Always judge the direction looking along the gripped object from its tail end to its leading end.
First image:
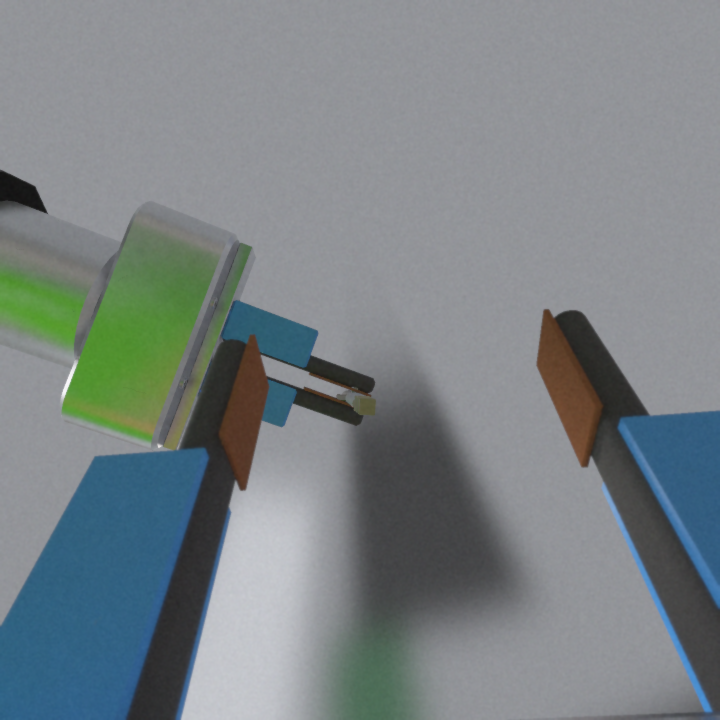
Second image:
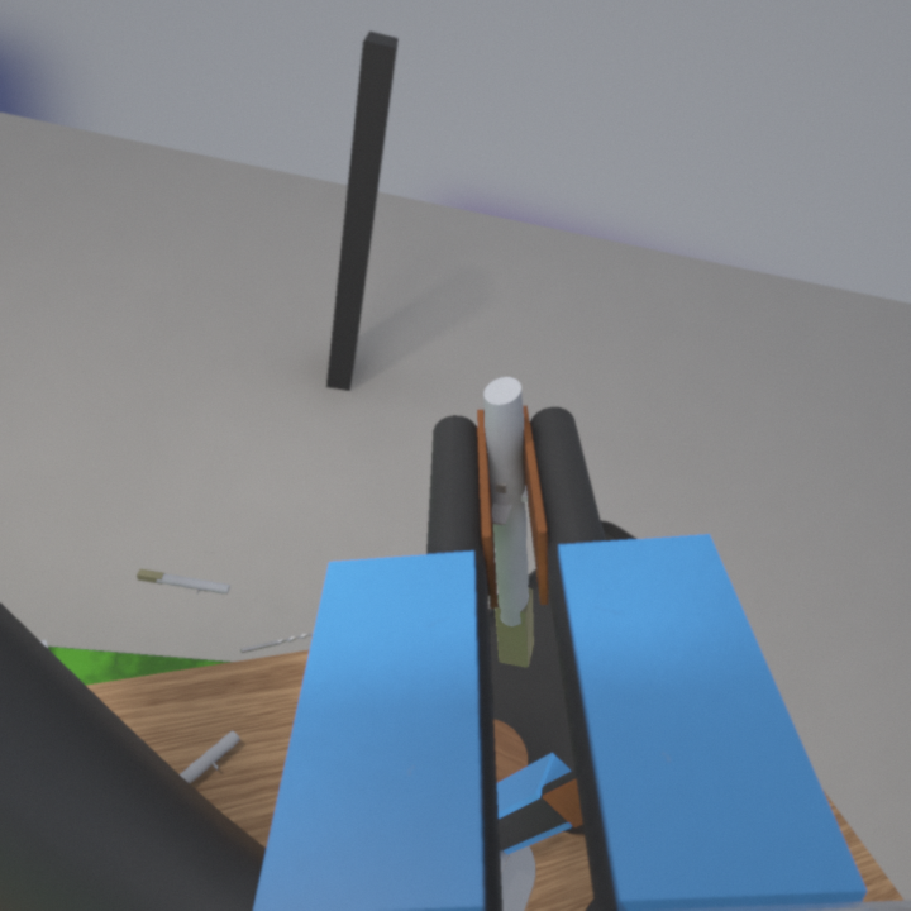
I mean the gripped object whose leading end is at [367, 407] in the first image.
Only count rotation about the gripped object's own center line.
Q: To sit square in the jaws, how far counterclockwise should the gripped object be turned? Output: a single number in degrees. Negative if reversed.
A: 16
